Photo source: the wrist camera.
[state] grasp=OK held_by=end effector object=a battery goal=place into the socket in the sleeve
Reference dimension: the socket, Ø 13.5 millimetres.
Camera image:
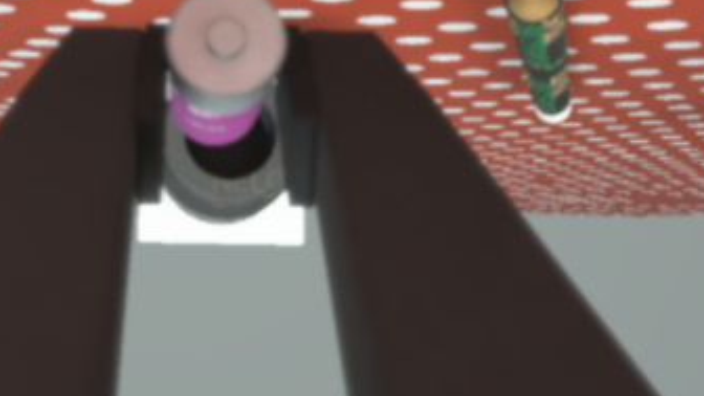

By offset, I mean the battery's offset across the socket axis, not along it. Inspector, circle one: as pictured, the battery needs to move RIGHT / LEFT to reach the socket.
Right
